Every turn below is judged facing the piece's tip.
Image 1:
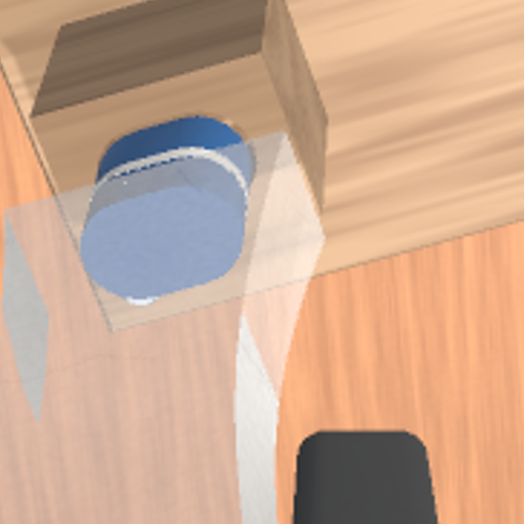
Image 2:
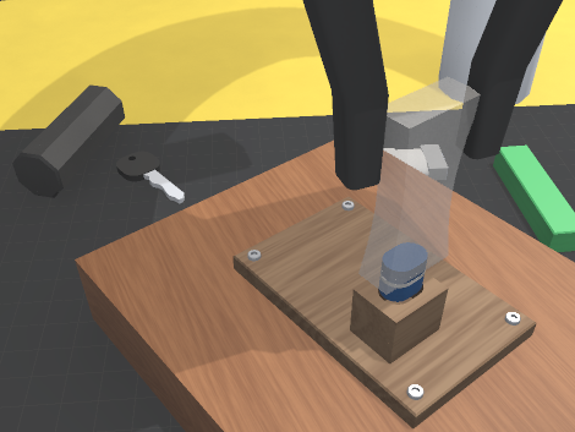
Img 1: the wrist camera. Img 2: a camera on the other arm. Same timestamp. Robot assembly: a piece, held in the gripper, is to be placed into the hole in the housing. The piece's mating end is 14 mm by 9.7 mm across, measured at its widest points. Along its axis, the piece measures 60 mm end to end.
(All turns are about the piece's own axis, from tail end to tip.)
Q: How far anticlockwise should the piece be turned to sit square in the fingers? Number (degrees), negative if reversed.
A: 17.4
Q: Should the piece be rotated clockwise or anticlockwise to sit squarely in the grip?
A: anticlockwise
